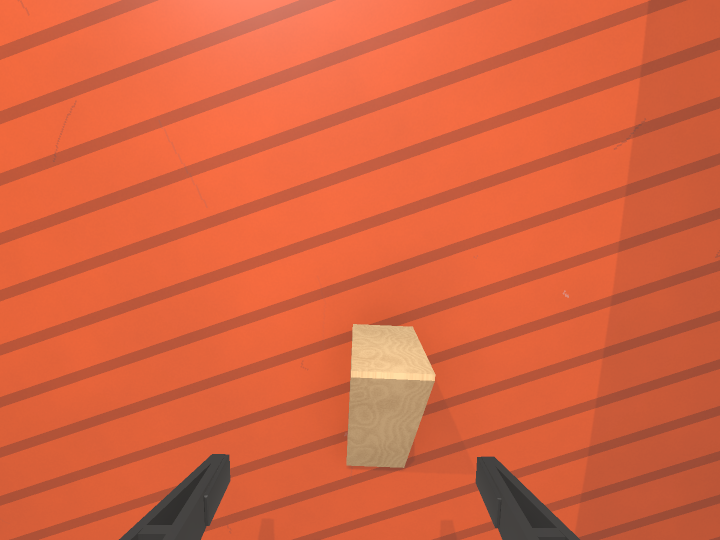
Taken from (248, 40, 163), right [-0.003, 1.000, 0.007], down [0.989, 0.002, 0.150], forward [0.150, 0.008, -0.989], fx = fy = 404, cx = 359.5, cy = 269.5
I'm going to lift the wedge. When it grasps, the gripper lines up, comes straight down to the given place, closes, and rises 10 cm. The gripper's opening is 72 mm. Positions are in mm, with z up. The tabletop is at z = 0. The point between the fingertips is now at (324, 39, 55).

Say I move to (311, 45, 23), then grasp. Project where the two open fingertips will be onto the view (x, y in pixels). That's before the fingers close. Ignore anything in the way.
(272, 379) and (468, 381)

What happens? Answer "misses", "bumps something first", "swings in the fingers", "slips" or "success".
success
